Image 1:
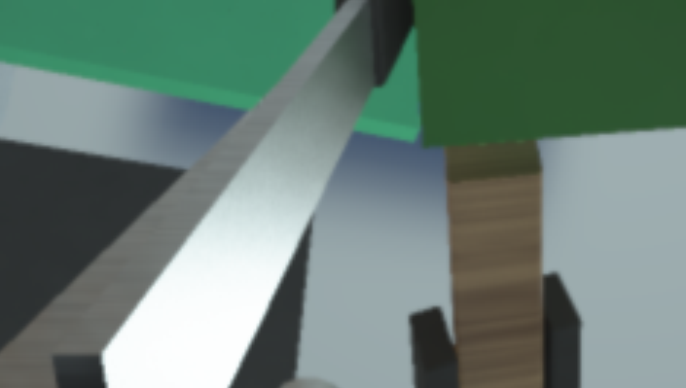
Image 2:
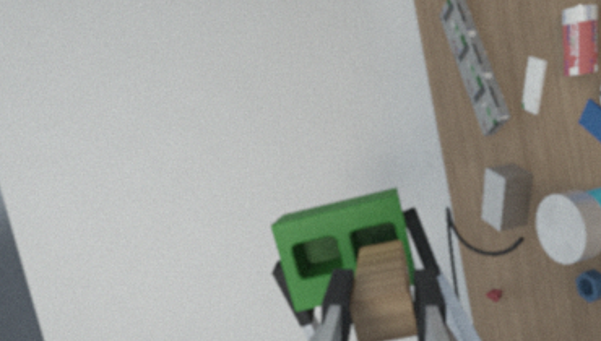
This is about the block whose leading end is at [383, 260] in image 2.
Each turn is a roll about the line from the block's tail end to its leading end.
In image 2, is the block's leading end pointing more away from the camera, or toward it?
away

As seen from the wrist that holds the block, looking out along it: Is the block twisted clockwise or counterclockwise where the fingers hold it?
counterclockwise

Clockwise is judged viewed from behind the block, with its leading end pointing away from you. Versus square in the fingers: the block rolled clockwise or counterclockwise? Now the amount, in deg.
counterclockwise, 12°

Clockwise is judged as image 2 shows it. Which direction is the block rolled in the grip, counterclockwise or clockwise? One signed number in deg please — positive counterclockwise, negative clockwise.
12
